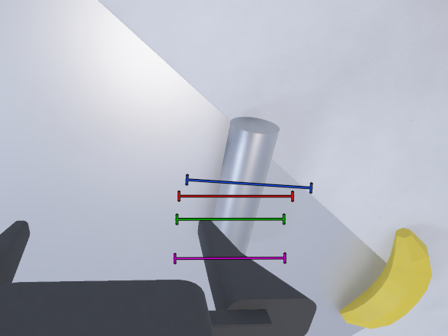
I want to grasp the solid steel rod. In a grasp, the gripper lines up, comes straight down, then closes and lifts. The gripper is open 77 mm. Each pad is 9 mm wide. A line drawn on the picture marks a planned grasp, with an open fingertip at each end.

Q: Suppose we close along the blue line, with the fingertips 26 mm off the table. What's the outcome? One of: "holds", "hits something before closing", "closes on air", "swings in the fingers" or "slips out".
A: slips out
